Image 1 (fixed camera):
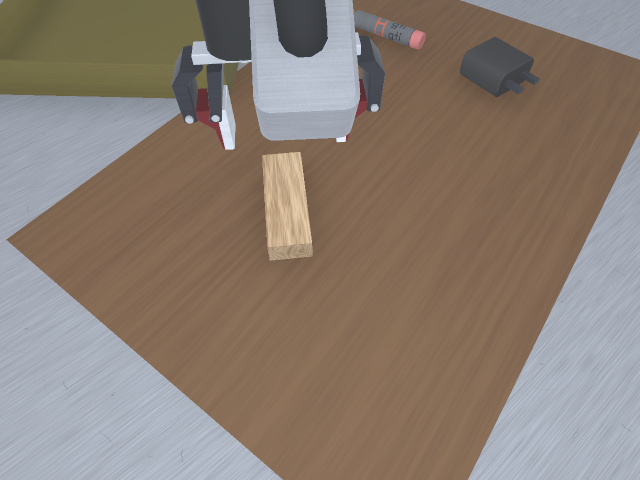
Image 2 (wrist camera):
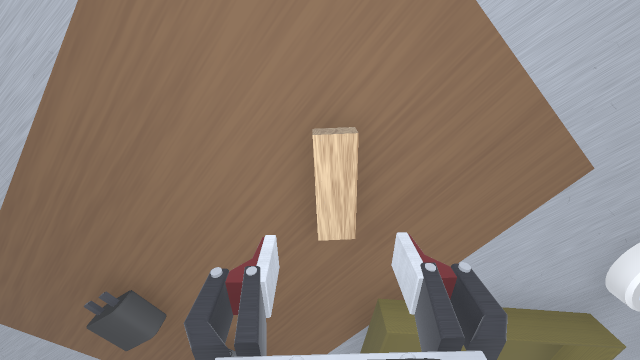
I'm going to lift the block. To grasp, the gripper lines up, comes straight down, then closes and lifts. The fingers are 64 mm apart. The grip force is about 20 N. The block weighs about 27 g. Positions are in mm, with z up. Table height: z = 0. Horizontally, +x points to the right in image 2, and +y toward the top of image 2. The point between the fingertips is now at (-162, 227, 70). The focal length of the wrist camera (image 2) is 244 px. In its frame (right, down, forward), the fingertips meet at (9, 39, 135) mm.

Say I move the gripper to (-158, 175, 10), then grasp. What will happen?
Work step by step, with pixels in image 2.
Open fingertips: (296, 249) and (370, 248)
Their height above the table: 10 mm
Way in: clear.
Between the pads: nothing. They close 5 mm to the side of it.
Answer: The fingers miss it, and close on air.

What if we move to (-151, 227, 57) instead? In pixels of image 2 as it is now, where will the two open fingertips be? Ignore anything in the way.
(299, 236) and (405, 234)
